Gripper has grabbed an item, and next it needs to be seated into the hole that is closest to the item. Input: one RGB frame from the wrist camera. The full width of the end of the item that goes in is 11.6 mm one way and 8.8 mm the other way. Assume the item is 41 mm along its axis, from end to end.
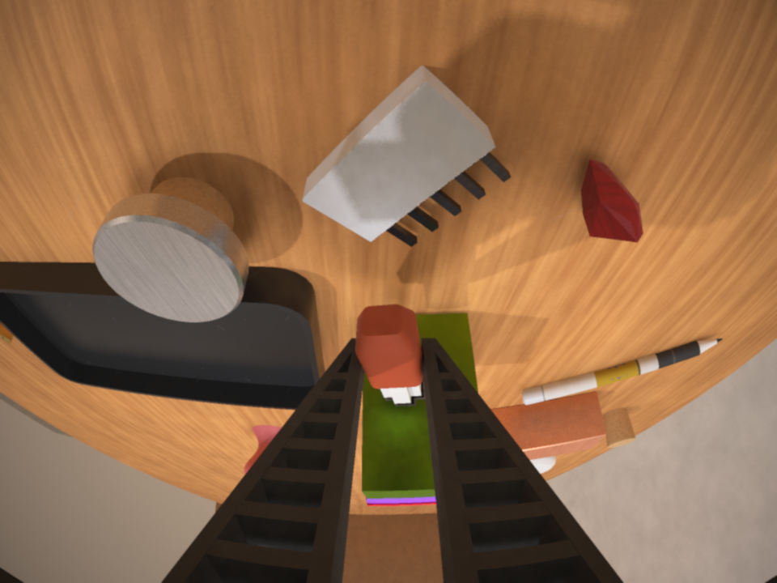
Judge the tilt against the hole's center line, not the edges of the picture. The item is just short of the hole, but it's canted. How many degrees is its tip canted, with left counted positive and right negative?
-7°
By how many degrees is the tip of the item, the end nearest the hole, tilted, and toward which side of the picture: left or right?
7° to the right
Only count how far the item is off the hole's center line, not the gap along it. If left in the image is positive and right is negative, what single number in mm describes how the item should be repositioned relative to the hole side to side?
-0.8 mm
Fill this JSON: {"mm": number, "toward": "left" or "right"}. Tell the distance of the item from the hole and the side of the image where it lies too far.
{"mm": 0.8, "toward": "left"}
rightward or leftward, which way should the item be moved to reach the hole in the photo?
rightward
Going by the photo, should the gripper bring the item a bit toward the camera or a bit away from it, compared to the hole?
A bit away from the camera, 2.3 mm.
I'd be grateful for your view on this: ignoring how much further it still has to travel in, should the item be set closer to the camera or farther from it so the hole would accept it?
farther
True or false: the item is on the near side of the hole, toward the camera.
True
